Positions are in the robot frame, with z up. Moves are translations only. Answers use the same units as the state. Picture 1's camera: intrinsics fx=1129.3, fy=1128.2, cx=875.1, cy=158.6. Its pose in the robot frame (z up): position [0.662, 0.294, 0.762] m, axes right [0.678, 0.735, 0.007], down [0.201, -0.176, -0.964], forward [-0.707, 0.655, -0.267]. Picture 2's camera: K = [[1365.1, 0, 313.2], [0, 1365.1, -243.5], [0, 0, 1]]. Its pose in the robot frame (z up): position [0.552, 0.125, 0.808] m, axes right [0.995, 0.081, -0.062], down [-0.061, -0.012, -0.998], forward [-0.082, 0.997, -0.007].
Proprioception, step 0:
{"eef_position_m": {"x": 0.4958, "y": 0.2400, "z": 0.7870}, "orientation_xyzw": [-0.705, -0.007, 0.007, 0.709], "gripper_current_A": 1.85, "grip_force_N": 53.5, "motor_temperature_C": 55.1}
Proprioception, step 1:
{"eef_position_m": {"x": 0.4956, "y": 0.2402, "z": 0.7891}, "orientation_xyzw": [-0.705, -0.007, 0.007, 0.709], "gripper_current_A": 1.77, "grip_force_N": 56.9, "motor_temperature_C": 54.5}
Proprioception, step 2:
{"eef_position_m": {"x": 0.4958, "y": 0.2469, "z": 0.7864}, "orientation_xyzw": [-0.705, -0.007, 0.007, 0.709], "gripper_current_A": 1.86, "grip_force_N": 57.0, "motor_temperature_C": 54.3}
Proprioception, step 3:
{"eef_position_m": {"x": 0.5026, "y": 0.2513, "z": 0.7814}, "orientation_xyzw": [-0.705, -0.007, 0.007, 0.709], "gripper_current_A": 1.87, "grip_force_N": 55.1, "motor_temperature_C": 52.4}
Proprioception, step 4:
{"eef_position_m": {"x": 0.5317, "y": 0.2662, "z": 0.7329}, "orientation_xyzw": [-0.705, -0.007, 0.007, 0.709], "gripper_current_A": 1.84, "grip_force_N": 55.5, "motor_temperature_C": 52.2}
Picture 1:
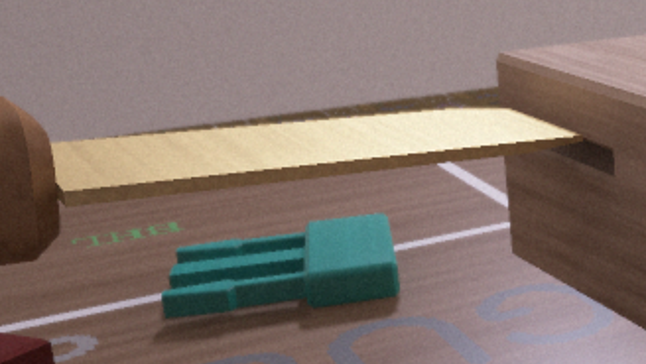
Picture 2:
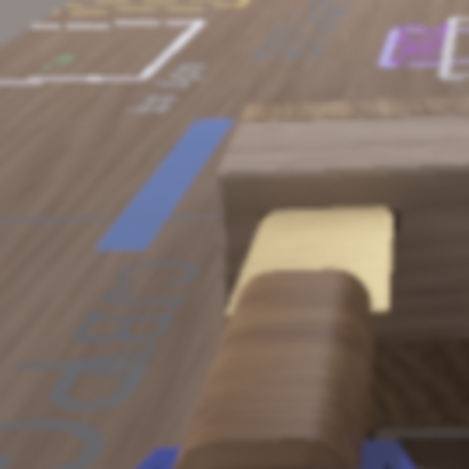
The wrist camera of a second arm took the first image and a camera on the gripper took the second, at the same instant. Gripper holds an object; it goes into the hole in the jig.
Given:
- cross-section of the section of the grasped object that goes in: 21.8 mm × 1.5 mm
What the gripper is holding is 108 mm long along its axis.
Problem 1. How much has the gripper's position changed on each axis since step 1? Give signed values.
{"x": 0.0361, "y": 0.0260, "z": -0.0562}
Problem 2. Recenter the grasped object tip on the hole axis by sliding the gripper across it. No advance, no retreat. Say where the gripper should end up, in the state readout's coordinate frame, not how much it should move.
{"x": 0.5315, "y": 0.2662, "z": 0.7293}
